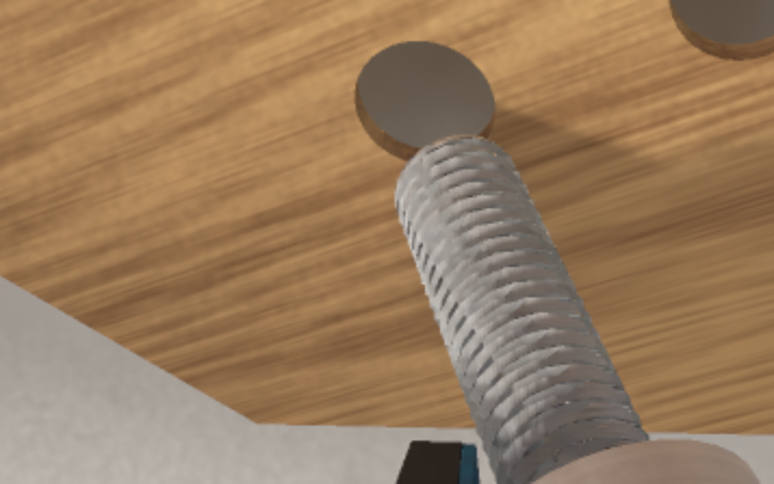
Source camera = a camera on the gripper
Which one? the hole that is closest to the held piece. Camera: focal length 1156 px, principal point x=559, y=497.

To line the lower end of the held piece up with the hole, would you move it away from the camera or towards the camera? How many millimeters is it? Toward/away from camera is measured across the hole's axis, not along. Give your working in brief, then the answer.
Tip at x=455, y=187, hole at x=425, y=106
Gap along the axis ≈ 9.1 mm
Pushed straight in, it lands at x=461, y=143
Its miss has a component of 29.8 px away from the camera
Scale that way ≈ 6.82 px/mm
Offset = 29.8 / 6.82 = 4.4 mm
Answer: Towards, 4.4 mm
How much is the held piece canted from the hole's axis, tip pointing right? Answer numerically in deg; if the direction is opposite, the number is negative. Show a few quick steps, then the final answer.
Tip at x=455, y=187
30 mm back along its center line: x=526, y=352
If it were straight, that would be at x=432, y=361
The difference has a component of 91.4 px right
At about 9.33 px/mm, that's 91.4 / 9.33 = 9.8 mm
Its back end leans asin(9.8 / 30) = 19° that way, so its tip points left
Answer: -19
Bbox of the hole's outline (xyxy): [355, 41, 495, 165]
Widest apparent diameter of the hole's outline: 143 px
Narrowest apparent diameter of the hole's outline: 121 px
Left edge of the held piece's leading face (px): x=397, y=188
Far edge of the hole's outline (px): x=417, y=164
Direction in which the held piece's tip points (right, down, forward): [-0.31, -0.75, 0.59]
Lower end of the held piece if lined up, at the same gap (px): x=417, y=150
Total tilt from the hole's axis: 19°
